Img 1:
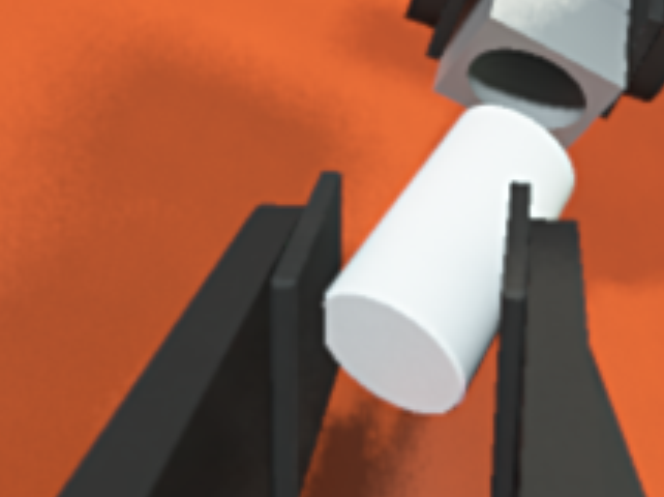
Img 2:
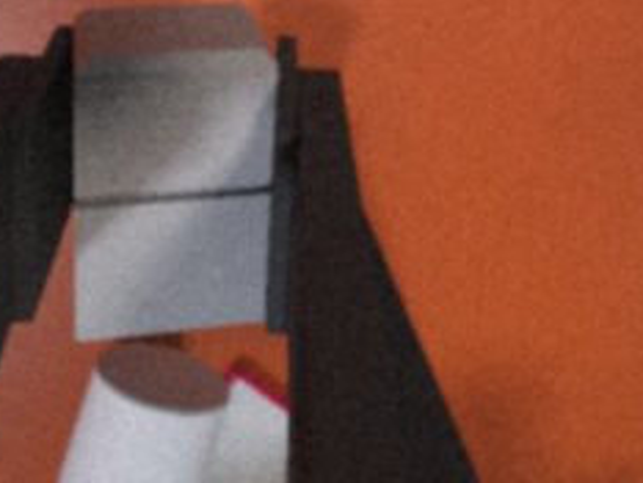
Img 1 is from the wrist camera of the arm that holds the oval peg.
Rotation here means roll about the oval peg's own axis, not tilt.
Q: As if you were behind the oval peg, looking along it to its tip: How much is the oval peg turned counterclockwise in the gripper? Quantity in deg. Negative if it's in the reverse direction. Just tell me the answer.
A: -30
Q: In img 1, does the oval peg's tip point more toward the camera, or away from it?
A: Away
